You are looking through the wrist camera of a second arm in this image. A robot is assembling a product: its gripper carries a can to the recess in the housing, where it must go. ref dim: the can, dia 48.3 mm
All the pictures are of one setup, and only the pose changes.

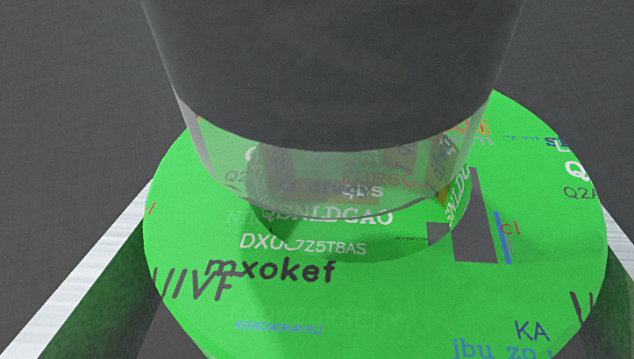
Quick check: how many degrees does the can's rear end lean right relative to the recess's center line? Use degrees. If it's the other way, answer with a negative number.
1
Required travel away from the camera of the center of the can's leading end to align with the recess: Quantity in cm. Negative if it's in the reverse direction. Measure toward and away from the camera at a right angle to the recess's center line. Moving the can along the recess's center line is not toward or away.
0.52
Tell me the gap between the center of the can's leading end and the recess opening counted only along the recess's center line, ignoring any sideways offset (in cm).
1.59

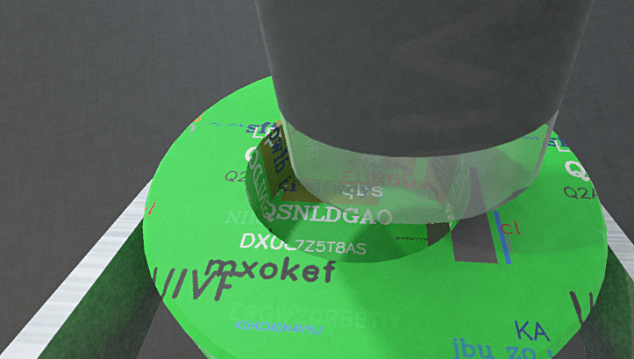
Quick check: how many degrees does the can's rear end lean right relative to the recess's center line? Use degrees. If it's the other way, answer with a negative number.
-6
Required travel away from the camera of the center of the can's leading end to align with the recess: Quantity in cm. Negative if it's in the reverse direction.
0.10
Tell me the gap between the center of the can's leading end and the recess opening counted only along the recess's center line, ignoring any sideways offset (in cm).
0.77

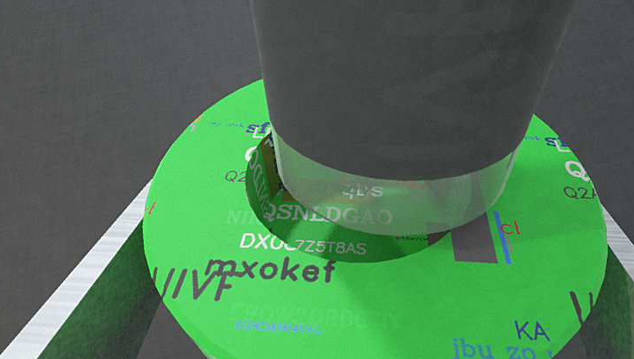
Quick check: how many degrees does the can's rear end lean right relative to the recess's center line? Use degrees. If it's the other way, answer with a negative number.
-1
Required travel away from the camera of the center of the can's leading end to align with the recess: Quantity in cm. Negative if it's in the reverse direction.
-0.09
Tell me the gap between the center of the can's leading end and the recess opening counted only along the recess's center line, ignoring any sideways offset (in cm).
0.25

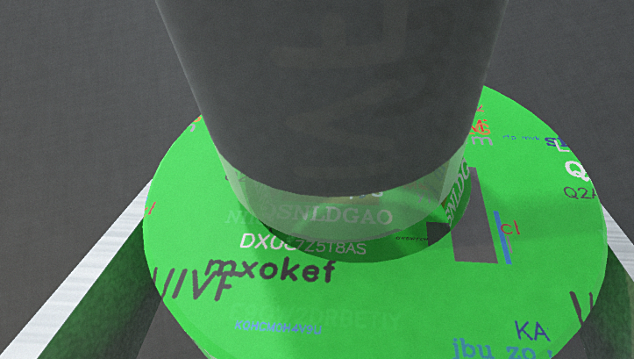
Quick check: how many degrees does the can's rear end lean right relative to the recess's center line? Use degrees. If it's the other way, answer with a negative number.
-2
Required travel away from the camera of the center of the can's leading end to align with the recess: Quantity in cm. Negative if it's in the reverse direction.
-0.01
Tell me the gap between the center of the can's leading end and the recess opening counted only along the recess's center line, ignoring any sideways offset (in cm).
0.39

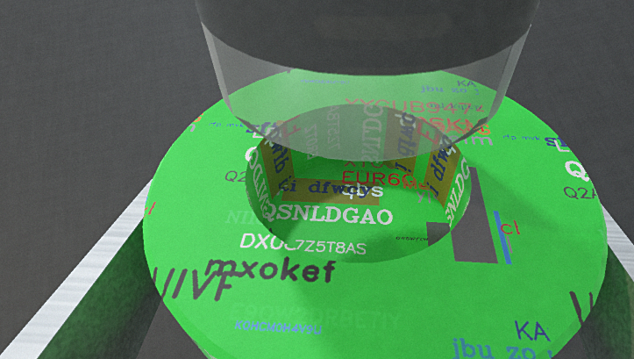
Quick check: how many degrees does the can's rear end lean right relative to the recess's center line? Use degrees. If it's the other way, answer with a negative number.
0
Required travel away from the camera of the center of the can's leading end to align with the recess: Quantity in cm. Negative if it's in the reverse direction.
0.00
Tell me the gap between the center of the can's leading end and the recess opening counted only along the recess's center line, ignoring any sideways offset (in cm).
2.20

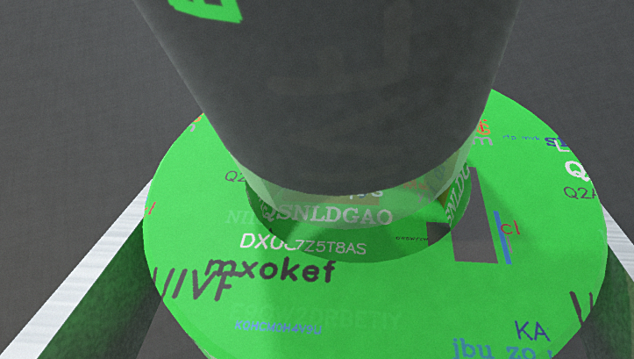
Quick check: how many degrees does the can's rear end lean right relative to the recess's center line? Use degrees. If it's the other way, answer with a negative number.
-5
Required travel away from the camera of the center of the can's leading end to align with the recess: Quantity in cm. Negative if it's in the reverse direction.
-0.25
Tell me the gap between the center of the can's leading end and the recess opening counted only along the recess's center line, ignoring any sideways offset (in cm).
0.92

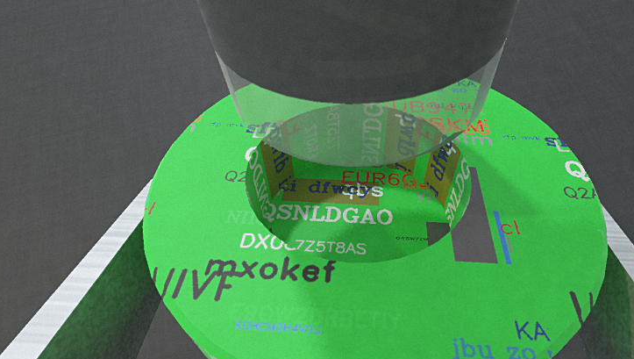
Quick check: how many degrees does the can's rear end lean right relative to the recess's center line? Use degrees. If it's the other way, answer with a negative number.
-2
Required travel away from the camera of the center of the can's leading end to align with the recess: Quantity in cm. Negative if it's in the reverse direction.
-0.56
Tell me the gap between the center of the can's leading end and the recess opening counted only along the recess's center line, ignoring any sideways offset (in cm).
1.81

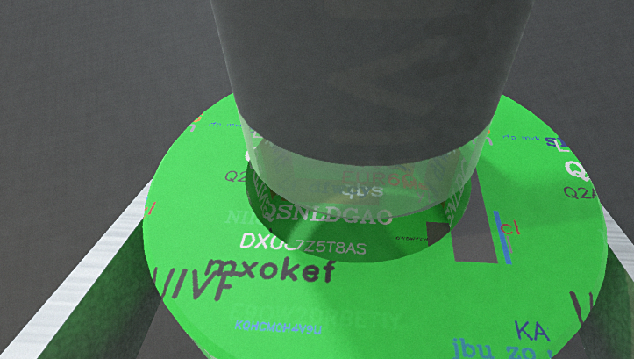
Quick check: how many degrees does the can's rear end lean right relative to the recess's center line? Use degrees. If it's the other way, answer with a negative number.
0
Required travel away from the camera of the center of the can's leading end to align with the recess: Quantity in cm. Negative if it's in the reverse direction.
-0.27
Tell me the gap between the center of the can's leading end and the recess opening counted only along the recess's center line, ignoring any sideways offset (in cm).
0.55
